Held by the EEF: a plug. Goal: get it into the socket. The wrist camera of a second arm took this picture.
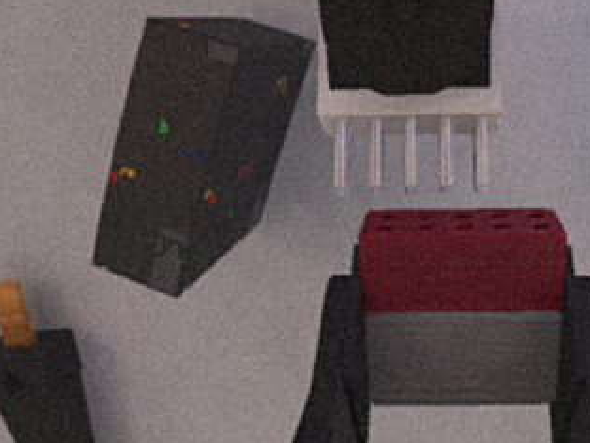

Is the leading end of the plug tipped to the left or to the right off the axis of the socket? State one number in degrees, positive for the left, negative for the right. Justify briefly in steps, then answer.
Leading end at (411, 189)
10 mm back along its center line: (410, 124)
If it were straight, that would be at (409, 122)
The difference has a component of 0.0 px to the right
At about 6.87 px/mm, that's 0.0 / 6.87 = 0.0 mm
Its back end leans asin(0.0 / 10) = 0° that way
Final answer: 0

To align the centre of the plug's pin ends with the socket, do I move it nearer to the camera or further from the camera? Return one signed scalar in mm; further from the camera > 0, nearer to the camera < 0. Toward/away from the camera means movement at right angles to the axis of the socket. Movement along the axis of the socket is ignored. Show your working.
Leading end at (411, 189), socket at (461, 219)
Gap along the axis ≈ 1.8 mm
Pushed straight in, it lands at (411, 201)
Its miss has a component of 19.0 px further from the camera
Scale that way ≈ 1.97 px/mm
Offset = 19.0 / 1.97 = 9.6 mm
Final answer: -9.6

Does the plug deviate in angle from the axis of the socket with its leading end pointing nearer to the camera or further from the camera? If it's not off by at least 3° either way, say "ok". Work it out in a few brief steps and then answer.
If it were straight, the plug would be seen about 76° from end-on
It's seen about 102° from end-on
Its back end leans 102 - 76 = 26° further from the camera, so its leading end points nearer to the camera
Final answer: Nearer
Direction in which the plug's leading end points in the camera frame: [0.01, 1.00, -0.04]
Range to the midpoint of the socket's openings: 9.7 cm
